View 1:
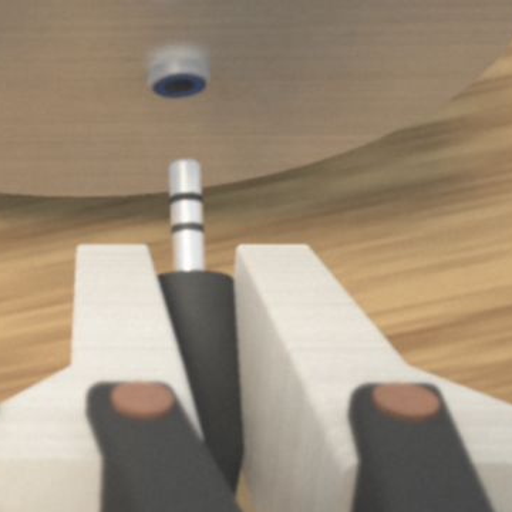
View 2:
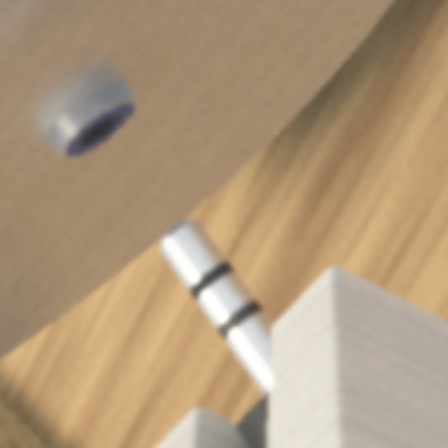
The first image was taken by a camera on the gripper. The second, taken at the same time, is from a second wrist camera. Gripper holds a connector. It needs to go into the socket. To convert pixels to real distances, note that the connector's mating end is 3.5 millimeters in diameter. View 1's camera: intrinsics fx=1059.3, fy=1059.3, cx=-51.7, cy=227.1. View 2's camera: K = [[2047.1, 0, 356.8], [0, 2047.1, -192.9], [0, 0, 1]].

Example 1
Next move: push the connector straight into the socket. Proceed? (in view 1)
Yes. It's lined up and straight, so push it straight in.
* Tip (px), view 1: [184, 162]
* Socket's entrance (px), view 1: [179, 86]
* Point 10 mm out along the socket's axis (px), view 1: [183, 166]
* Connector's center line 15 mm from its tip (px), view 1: [190, 290]
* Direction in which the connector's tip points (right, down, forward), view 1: [0.03, -0.95, 0.32]
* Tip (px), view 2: [175, 230]
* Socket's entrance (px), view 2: [100, 129]
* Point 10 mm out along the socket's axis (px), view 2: [178, 235]
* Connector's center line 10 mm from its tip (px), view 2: [255, 341]
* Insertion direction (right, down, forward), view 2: [-0.61, -0.72, 0.33]
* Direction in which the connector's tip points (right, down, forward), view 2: [-0.61, -0.73, 0.32]
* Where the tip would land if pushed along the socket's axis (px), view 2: [100, 129]
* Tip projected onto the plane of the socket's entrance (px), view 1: [179, 85]
